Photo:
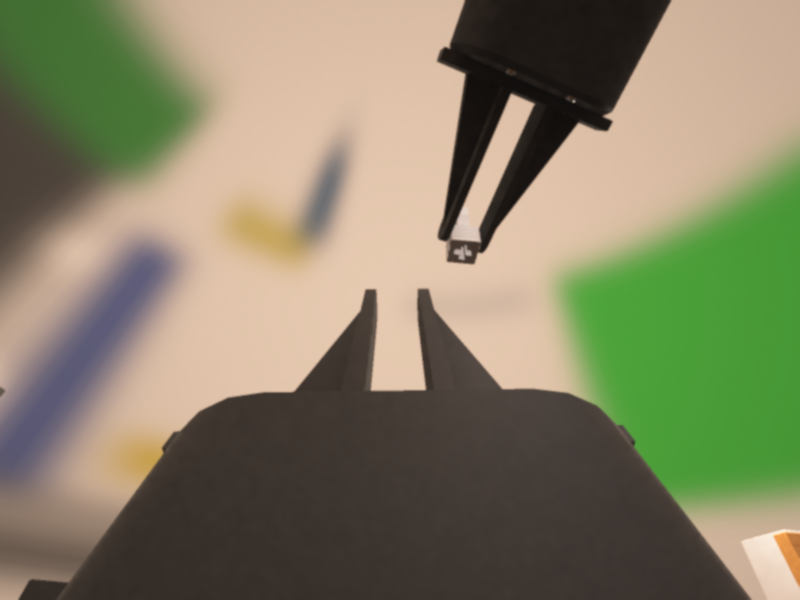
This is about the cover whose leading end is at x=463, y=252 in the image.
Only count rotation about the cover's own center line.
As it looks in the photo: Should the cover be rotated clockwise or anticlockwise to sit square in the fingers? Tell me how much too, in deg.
15° clockwise
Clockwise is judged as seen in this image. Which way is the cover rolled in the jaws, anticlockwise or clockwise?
anticlockwise
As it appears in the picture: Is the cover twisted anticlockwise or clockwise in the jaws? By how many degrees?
15° anticlockwise
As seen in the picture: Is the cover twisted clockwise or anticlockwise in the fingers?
anticlockwise
